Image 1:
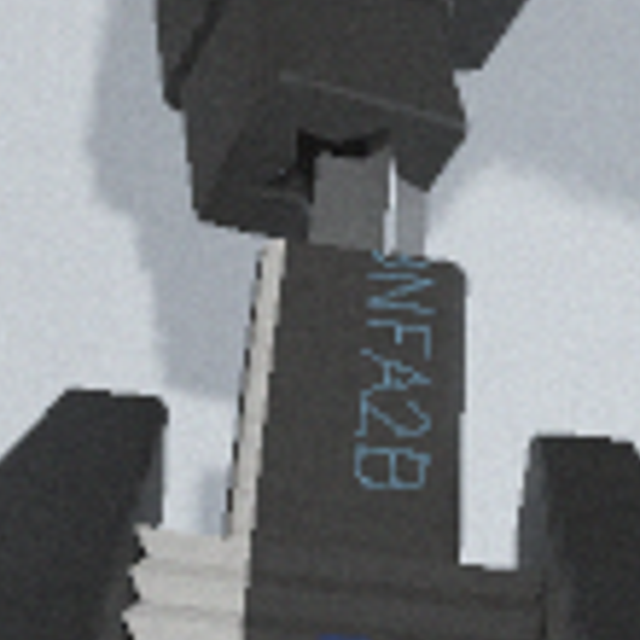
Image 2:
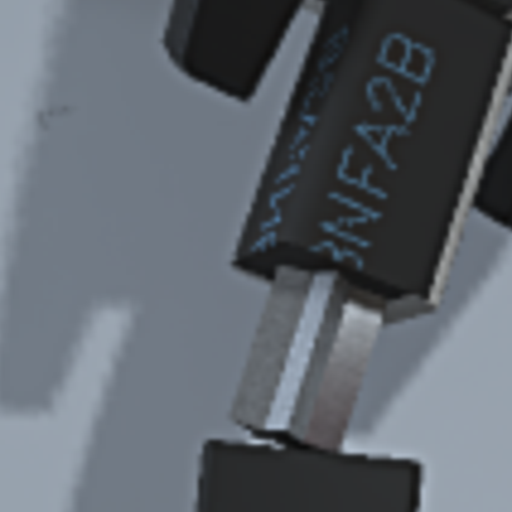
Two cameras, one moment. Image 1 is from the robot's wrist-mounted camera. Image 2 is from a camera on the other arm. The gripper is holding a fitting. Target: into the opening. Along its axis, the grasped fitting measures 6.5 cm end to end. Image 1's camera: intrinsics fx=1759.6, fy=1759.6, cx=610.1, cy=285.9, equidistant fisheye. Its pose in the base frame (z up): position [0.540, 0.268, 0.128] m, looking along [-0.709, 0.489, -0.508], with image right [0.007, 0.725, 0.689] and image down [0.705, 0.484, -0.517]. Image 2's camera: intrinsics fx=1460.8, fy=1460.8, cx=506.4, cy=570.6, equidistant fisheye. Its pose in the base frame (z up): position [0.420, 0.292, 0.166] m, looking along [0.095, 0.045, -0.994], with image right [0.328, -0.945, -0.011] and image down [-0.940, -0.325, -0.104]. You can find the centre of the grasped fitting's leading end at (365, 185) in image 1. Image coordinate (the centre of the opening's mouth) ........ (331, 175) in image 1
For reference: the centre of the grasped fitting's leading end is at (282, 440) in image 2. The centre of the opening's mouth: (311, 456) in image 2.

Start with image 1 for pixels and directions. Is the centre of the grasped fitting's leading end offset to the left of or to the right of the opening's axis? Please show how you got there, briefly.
Tip at (365, 185), opening at (331, 175)
Gap along the axis ≈ 1.0 mm
Pushed straight in, it lands at (363, 176)
Its miss has a component of 31.8 px to the right
Scale that way ≈ 12.46 px/mm
Offset = 31.8 / 12.46 = 2.6 mm
Answer: Right
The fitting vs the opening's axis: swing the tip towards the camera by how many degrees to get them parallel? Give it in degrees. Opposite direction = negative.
2
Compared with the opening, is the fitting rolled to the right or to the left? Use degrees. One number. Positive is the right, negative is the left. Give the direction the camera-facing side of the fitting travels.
-20
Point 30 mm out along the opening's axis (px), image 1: (394, 480)
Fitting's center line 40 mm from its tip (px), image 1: (332, 616)
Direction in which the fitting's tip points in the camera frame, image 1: [-0.03, -0.74, 0.67]
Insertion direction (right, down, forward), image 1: [-0.25, -0.74, 0.62]
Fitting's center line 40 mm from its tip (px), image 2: (421, 25)
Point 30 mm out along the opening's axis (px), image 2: (350, 113)
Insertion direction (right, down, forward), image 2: [-0.10, 1.00, 0.00]
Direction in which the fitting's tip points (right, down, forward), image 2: [-0.27, 0.95, -0.12]
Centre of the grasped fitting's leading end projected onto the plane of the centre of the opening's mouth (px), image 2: (281, 452)
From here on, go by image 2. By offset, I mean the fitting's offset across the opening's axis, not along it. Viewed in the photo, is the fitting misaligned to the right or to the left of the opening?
Left
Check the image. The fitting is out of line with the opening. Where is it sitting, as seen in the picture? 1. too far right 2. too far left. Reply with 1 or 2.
2
